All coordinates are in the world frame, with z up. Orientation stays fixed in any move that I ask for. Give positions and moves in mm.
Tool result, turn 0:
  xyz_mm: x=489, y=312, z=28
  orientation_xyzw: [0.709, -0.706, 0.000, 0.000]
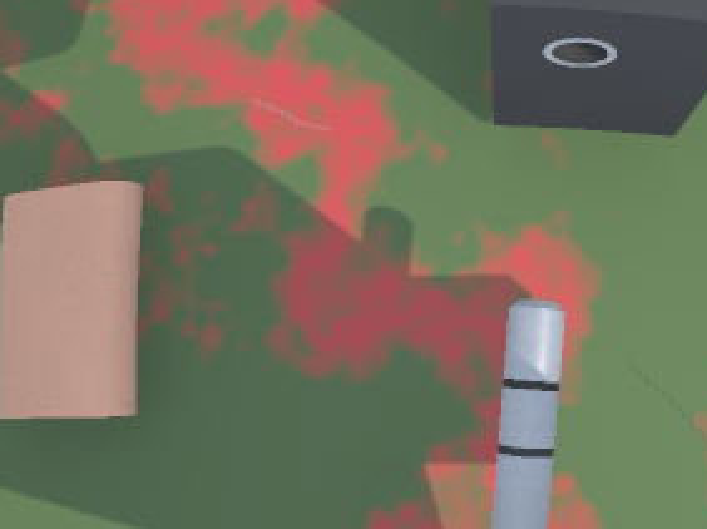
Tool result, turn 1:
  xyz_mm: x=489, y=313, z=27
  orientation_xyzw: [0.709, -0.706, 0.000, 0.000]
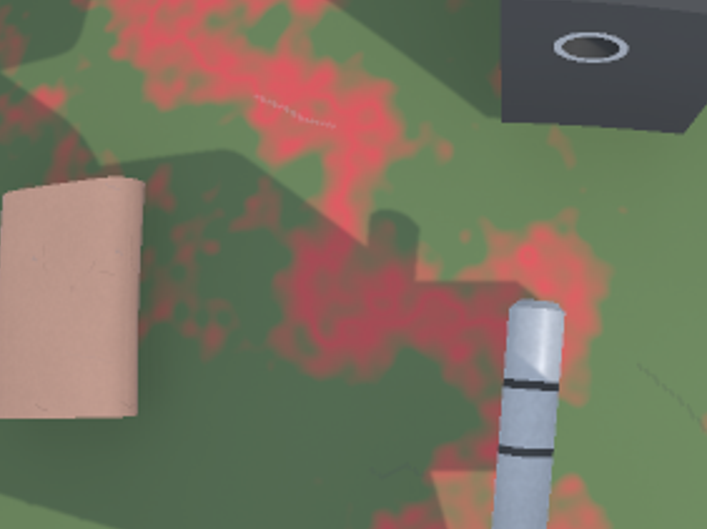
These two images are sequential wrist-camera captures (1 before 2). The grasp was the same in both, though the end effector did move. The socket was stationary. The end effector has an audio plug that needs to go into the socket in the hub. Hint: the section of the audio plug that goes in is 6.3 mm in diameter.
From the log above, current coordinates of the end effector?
x=489, y=313, z=27
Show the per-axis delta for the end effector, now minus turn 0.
x=0, y=1, z=-1
